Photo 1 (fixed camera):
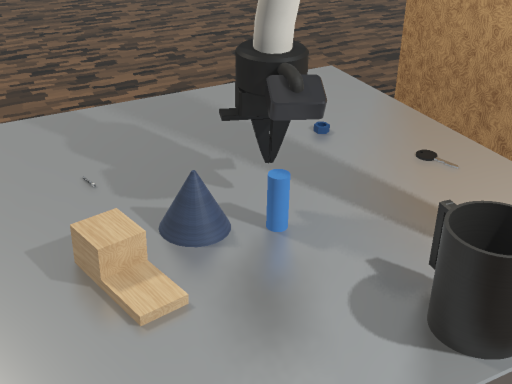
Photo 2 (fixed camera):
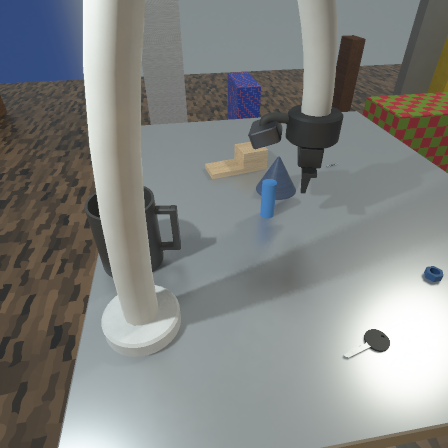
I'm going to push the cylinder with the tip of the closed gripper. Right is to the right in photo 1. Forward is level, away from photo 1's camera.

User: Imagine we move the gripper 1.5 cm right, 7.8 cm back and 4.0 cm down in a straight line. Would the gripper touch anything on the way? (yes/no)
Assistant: yes
